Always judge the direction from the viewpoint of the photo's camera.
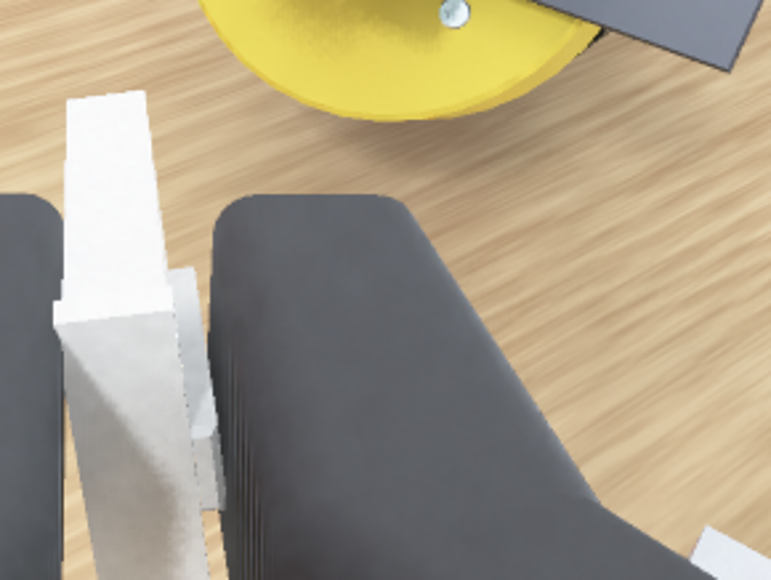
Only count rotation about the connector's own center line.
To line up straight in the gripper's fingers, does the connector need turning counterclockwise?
no
